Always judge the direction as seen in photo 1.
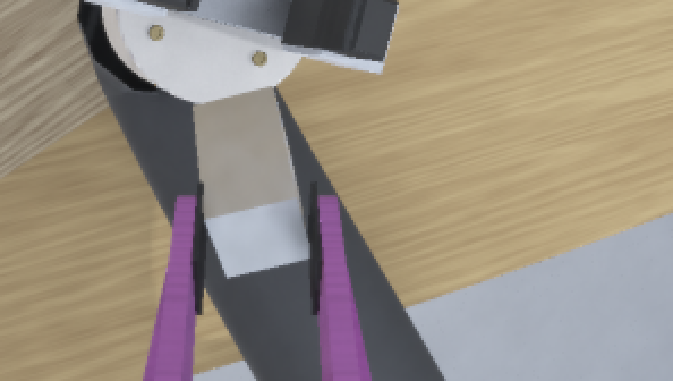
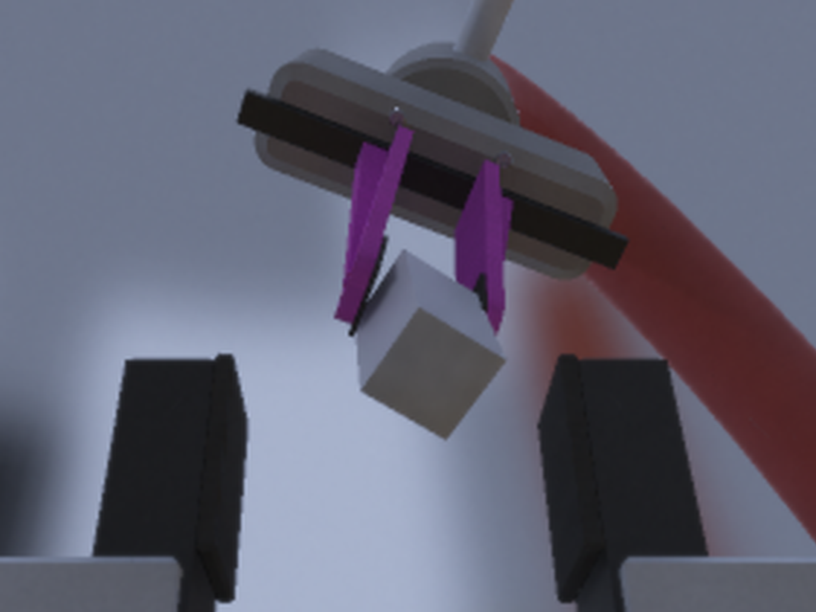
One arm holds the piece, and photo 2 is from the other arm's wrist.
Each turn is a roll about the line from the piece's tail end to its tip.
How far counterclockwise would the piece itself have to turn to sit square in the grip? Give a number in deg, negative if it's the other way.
-12
